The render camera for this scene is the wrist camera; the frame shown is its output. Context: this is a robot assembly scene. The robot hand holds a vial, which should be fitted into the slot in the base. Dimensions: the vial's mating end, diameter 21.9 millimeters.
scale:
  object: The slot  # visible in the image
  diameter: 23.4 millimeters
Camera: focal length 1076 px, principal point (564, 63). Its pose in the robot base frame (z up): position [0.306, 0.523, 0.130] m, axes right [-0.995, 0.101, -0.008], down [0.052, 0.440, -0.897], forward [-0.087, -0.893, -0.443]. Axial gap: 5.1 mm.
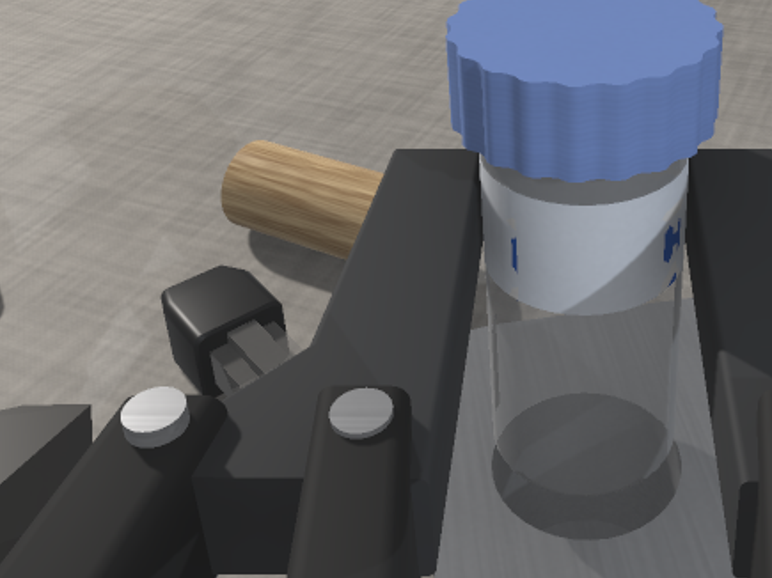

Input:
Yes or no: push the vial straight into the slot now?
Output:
Yes. It's lined up and straight, so push it straight in.

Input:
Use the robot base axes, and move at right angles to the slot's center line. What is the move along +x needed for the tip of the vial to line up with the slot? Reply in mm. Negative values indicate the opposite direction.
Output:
-0.3

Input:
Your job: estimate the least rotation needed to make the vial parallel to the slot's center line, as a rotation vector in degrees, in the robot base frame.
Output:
[0, 0, 0]

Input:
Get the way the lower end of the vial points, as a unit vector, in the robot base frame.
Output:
[0.00, 0.00, -1.00]

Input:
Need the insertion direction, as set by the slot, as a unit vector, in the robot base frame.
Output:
[0.00, 0.00, -1.00]

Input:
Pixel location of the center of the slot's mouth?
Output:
(586, 460)

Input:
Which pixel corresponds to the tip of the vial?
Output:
(583, 429)

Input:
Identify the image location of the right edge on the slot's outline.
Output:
(681, 461)

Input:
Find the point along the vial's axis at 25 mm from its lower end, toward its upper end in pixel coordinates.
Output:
(583, 261)

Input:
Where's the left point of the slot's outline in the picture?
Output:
(492, 460)

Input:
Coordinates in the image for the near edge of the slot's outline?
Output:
(586, 540)

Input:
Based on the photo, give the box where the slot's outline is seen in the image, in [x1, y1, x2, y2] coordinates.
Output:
[491, 393, 680, 539]

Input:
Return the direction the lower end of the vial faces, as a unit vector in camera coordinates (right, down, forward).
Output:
[0.01, 0.90, 0.44]

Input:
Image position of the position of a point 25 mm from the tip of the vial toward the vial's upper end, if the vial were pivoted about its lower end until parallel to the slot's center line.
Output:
(583, 261)

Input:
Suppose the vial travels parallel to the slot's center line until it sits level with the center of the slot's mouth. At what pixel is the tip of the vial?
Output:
(583, 460)

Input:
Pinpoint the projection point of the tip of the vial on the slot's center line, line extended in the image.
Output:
(586, 430)
